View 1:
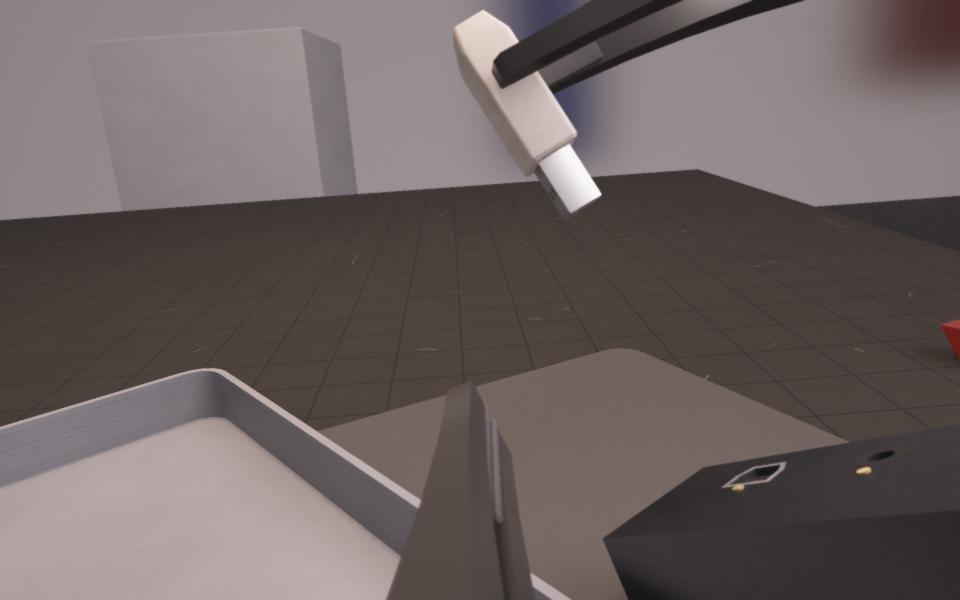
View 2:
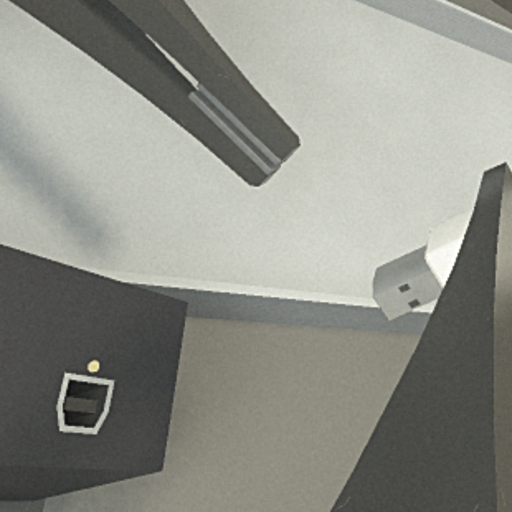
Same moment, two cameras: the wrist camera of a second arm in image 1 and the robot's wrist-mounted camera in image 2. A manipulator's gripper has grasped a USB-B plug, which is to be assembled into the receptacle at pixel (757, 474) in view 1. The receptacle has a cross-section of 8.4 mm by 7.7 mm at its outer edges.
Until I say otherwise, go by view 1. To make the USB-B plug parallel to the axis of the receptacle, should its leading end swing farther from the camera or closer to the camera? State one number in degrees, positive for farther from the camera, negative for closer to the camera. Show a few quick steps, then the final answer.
If it were straight, the USB-B plug would be seen about 100° from end-on
It's seen about 94° from end-on
Its back end leans 100 - 94 = 6° closer to the camera, so its leading end points farther from the camera
Final answer: -6
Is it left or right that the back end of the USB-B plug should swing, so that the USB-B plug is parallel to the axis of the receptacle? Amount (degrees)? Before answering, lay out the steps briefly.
Leading end at (583, 208)
30 mm back along its center line: (502, 81)
If it were straight, that would be at (523, 74)
The difference has a component of 21.9 px left
At about 5.07 px/mm, that's 21.9 / 5.07 = 4.3 mm
Its back end leans asin(4.3 / 30) = 8° that way, so its leading end points right
Final answer: 8 degrees right
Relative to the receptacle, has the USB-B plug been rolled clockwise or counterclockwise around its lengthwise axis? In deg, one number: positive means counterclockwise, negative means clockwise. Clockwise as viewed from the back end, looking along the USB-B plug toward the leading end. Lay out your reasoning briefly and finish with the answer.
Across its leading end, its midline runs from (568, 217) to (599, 198)
Matched to the receptacle, that would run from (572, 214) to (594, 202)
So it's rolled about 36° clockwise
Final answer: -36
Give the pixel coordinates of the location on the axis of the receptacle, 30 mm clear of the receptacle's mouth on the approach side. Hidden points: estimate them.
(689, 327)
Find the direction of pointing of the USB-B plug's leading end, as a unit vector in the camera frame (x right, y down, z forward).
[0.53, 0.84, -0.04]
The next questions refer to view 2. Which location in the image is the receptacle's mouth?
(84, 404)
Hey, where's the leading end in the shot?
(383, 296)
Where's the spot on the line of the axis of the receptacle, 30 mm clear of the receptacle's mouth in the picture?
(217, 368)
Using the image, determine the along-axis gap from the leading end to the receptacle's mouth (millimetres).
59.4
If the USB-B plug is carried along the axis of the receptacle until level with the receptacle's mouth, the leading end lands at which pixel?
(120, 369)
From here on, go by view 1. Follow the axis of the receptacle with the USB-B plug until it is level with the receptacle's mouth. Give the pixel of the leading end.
(711, 493)
